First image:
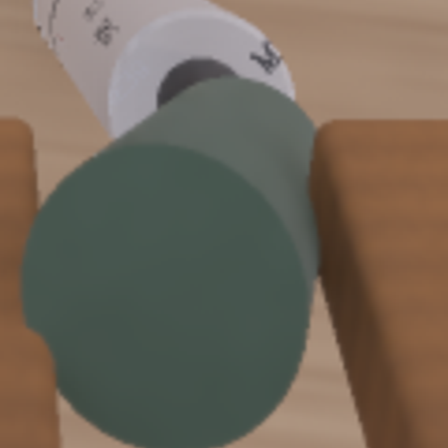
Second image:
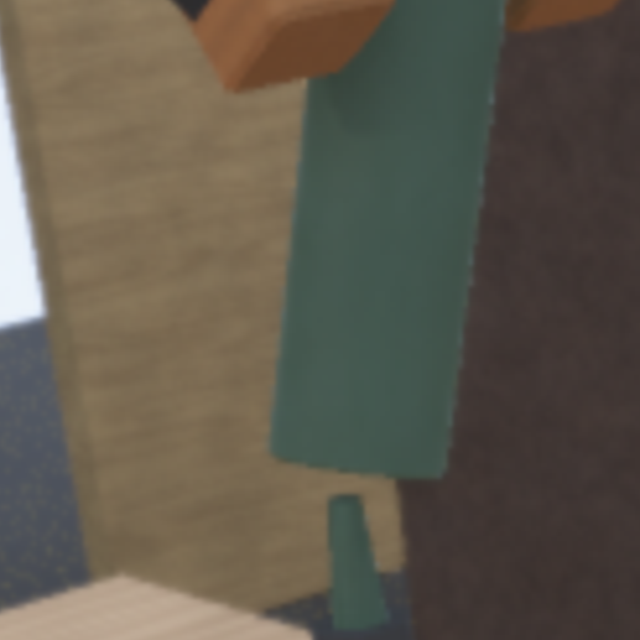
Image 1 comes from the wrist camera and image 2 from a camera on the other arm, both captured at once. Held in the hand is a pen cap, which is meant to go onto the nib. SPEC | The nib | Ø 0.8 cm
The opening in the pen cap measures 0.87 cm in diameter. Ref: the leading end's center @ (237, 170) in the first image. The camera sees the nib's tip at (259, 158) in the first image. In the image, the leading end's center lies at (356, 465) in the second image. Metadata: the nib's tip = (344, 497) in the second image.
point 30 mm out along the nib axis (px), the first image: (380, 269)
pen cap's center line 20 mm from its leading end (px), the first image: (211, 213)
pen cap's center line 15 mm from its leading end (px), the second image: (382, 242)
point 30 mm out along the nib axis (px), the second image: (284, 40)
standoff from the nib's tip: 1.8 mm
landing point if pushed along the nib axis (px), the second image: (359, 490)
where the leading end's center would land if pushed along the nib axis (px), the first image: (232, 165)
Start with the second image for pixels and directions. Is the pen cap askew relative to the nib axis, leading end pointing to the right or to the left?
left
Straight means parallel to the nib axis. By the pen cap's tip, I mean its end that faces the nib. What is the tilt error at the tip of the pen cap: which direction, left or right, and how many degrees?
Left, 14.2°
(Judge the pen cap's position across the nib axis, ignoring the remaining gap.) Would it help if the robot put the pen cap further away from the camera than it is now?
No
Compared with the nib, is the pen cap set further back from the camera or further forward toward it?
Further back
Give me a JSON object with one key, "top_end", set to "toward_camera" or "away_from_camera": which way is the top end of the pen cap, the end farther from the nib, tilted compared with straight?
{"top_end": "away_from_camera"}
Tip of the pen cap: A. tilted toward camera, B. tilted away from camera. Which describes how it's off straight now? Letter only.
A
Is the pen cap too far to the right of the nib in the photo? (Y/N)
Y
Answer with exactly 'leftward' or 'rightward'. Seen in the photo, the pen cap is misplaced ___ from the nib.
rightward
